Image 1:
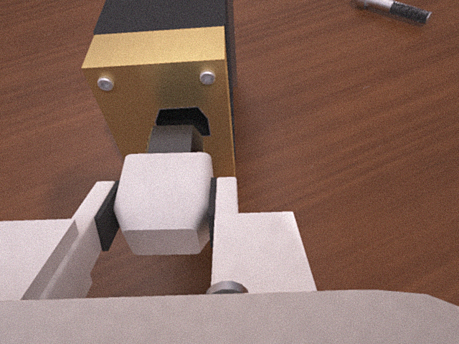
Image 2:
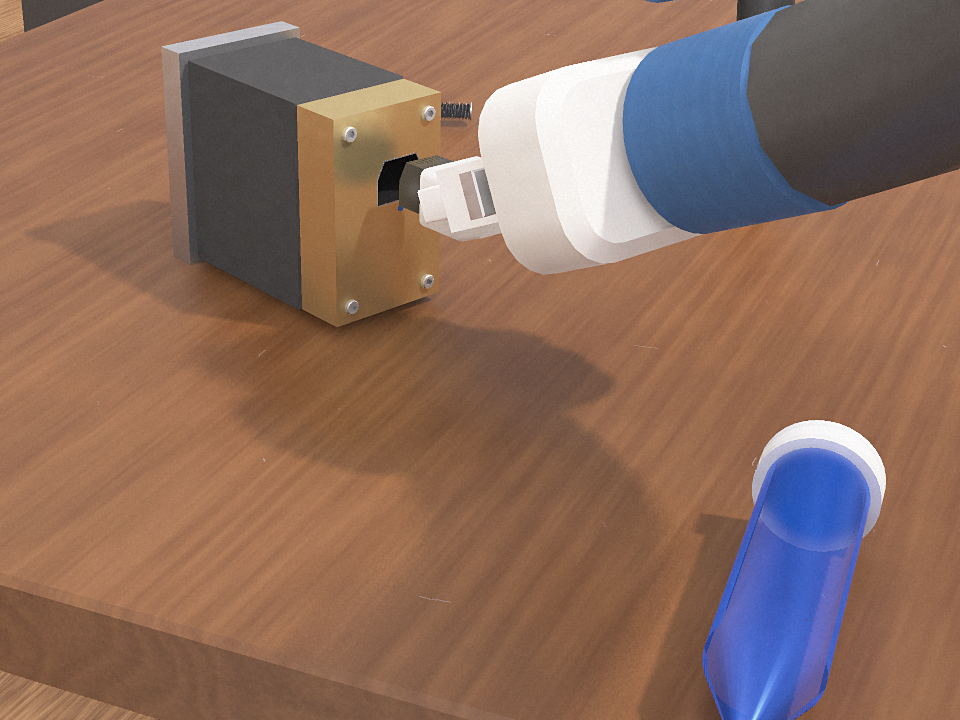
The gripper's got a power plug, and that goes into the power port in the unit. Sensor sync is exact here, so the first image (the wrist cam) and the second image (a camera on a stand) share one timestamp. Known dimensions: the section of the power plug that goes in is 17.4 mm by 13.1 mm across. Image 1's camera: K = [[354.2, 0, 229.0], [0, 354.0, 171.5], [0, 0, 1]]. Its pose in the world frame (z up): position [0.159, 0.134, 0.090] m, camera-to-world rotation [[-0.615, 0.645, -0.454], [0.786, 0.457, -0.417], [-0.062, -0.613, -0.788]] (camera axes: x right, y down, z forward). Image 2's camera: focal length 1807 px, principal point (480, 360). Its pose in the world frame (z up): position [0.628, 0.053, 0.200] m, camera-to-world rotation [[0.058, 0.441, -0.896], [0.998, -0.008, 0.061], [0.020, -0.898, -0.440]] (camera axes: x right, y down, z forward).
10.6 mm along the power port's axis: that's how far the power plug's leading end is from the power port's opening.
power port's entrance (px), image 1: (182, 123)
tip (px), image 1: (176, 139)
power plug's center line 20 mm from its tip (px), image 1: (169, 190)
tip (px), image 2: (420, 179)
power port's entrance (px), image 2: (400, 178)
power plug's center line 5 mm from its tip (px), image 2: (431, 183)
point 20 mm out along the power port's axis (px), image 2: (443, 196)
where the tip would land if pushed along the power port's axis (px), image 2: (398, 169)
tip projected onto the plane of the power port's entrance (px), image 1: (178, 116)
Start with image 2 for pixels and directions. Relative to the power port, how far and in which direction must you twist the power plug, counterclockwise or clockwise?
Twist it 1.9° counterclockwise.
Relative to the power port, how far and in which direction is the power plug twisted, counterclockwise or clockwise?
It's twisted 1.9° clockwise.
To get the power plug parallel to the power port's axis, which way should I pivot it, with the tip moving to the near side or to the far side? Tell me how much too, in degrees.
1.1 degrees to the near side
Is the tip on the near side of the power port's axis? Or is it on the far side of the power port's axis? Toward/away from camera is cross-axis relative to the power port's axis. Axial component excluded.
near side
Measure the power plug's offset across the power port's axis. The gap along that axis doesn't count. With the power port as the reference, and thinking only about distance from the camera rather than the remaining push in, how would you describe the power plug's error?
Closer to the camera than the target
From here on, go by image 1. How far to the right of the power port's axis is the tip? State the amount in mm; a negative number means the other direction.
-1.5
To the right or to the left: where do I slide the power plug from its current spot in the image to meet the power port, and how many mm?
To the right, 1.5 mm
